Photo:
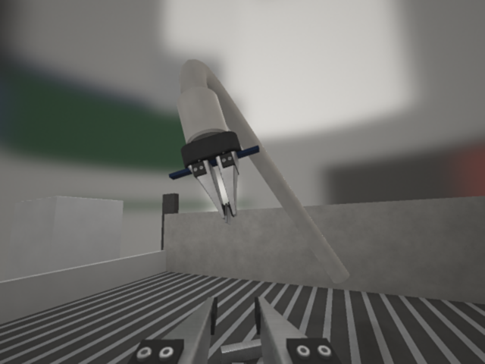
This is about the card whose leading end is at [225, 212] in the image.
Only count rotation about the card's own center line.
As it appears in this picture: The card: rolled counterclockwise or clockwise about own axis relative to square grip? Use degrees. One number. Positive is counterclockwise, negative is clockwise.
-15.5
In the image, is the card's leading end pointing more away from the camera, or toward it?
toward
